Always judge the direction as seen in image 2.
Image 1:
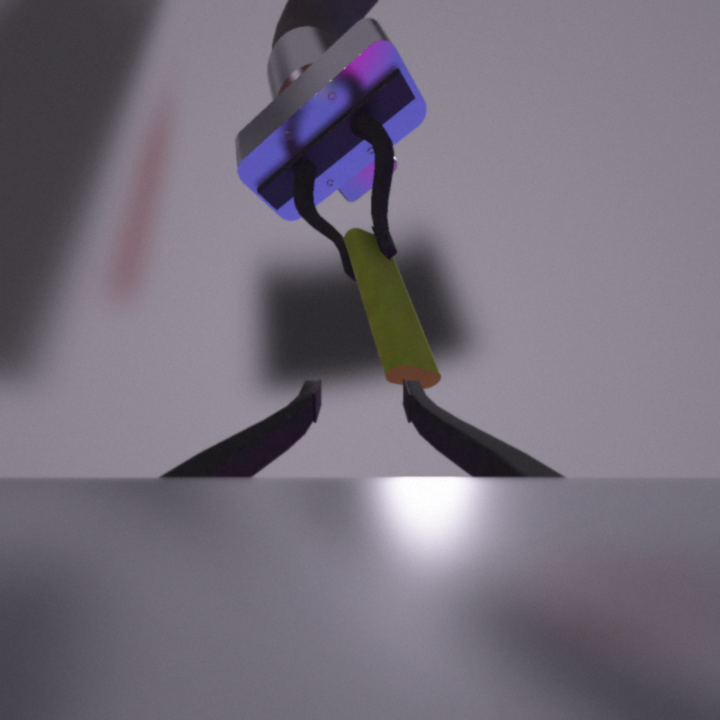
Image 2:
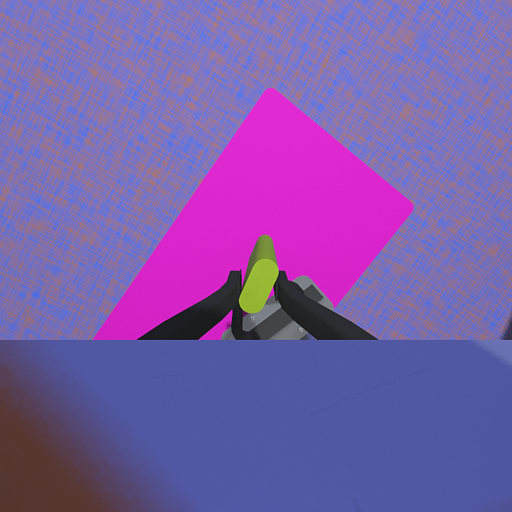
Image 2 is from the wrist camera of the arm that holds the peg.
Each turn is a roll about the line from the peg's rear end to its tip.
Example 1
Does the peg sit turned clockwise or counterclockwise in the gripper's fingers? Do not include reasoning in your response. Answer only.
clockwise
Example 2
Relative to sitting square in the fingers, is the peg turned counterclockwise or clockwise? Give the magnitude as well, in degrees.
clockwise, 24°
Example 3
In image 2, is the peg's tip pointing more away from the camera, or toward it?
away
